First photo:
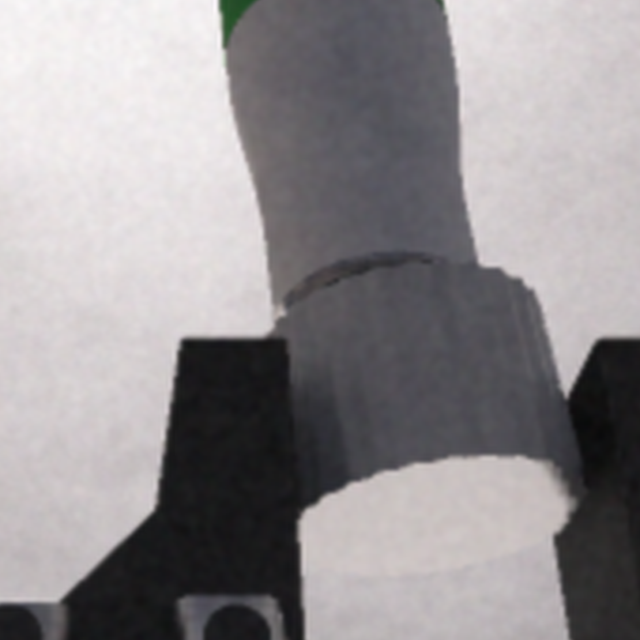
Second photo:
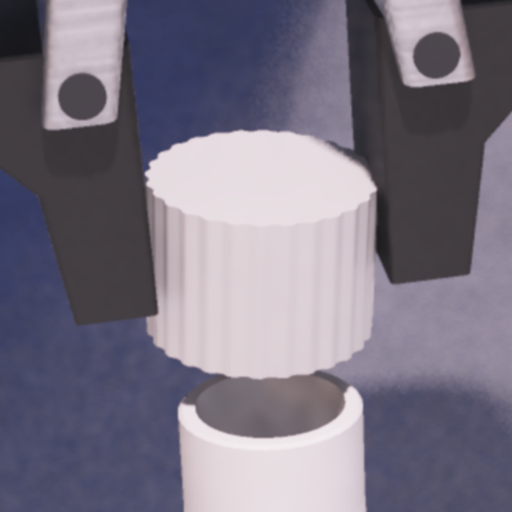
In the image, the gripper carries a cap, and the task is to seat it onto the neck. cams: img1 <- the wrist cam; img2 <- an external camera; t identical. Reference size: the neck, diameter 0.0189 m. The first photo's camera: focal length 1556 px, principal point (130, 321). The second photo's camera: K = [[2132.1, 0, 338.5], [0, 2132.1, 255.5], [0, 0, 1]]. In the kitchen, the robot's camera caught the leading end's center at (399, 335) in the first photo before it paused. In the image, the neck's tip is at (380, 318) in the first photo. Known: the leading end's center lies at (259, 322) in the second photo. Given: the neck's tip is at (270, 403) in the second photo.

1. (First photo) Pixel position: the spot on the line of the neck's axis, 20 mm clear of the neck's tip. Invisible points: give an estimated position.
(412, 517)
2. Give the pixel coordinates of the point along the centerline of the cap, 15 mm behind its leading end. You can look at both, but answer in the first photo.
(433, 499)
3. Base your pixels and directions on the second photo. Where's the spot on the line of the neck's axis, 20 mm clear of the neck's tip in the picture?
(262, 222)
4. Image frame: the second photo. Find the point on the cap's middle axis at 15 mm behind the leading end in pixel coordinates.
(262, 192)
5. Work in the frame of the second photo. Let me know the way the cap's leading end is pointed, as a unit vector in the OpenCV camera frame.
[-0.03, 0.90, 0.44]
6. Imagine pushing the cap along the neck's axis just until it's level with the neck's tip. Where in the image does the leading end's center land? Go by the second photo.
(261, 377)
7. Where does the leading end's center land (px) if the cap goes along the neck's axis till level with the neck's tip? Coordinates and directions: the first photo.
(389, 275)
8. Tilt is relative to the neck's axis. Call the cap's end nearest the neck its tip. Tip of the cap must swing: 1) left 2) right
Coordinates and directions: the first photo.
2
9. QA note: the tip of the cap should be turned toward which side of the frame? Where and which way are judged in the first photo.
Right
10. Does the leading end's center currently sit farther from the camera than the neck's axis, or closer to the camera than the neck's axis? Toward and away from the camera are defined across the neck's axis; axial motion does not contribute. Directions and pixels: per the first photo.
Closer
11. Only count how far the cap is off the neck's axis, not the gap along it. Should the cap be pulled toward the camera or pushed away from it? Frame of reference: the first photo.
pushed
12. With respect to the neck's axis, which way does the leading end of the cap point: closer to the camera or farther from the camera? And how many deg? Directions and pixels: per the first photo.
Closer, 5 degrees
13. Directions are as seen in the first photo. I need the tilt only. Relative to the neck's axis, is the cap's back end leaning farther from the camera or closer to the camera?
Farther
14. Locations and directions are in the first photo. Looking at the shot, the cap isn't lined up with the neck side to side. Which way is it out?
Right
